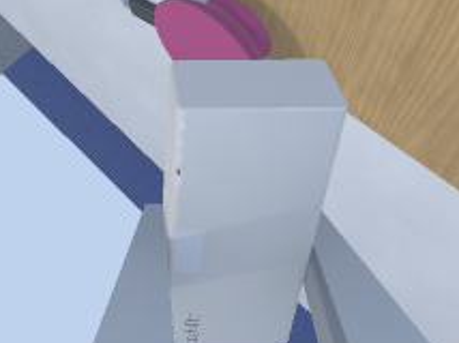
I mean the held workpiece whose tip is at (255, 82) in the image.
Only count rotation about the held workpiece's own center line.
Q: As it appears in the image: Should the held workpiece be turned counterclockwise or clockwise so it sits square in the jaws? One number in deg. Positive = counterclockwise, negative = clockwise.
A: -1
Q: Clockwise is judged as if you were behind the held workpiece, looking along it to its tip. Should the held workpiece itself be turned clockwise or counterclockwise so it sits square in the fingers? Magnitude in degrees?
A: Counterclockwise, 1°
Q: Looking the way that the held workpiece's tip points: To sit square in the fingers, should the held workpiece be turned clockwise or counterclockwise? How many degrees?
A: Counterclockwise, 1°
